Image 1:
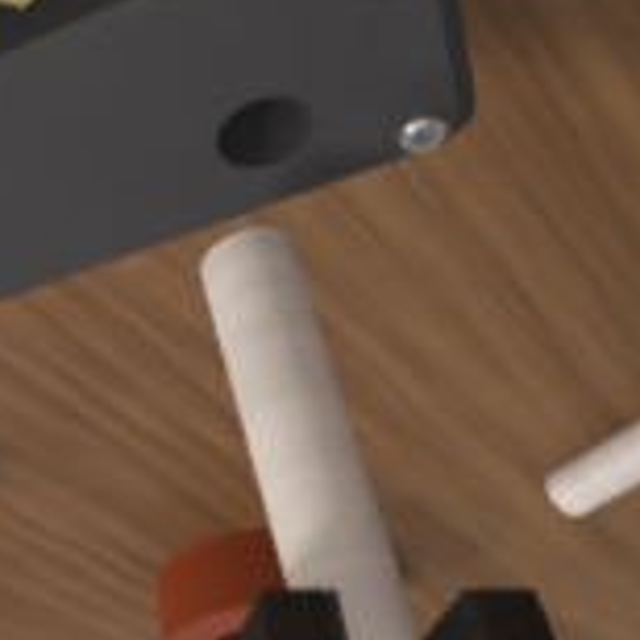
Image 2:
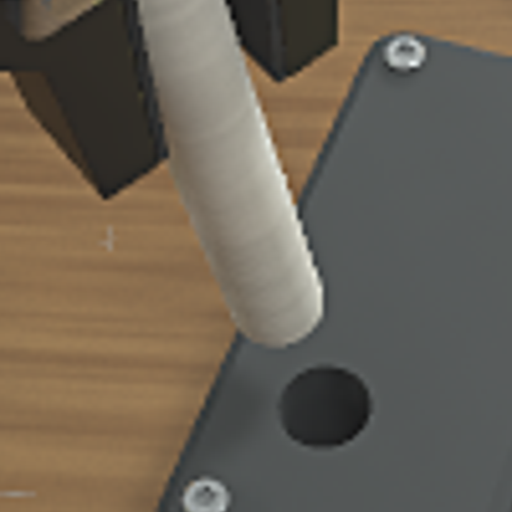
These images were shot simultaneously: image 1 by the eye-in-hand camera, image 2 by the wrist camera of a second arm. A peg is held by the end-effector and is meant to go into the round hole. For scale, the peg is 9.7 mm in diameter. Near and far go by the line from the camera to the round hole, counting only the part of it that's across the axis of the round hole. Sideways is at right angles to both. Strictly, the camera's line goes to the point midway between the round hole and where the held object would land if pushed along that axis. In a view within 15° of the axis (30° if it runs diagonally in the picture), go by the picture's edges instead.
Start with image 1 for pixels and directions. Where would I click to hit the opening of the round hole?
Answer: [264, 133]
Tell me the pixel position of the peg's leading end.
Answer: [246, 260]
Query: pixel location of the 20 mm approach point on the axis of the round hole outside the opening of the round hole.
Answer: [293, 282]
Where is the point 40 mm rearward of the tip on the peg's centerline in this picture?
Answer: [343, 583]
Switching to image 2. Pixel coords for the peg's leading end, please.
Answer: [277, 303]
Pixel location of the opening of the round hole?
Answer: [324, 407]
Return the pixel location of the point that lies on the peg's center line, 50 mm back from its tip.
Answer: [170, 22]
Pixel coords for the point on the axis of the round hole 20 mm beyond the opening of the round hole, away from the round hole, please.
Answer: [302, 309]
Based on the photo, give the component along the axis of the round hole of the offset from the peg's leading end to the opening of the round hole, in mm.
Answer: 11 mm
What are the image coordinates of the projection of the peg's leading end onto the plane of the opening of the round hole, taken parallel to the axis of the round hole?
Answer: [289, 355]
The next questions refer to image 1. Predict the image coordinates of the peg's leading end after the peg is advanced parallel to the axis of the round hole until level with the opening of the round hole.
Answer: [233, 184]
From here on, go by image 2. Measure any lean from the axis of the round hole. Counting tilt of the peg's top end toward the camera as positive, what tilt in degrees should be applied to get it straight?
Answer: -3°
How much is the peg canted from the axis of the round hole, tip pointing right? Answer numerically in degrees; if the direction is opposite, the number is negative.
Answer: 4
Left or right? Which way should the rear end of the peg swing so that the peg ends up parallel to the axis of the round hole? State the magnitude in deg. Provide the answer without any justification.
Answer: Right, 4°
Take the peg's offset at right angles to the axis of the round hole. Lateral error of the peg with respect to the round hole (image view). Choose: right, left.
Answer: Left
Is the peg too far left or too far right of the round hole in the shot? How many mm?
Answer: Left, 2 mm
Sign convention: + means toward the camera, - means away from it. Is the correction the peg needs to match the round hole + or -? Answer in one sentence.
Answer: The correction is +.
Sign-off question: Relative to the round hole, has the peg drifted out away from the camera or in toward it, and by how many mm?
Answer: Out away from the camera, 7 mm
